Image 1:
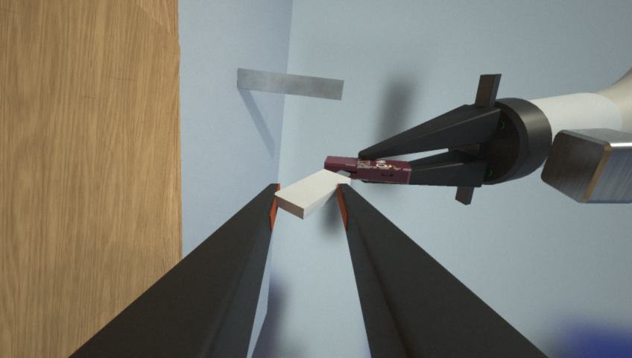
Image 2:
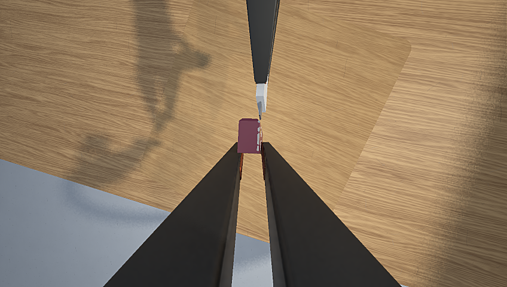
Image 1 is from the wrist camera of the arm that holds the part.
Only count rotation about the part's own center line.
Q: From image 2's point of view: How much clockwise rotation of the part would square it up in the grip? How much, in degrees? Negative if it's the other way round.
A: 6
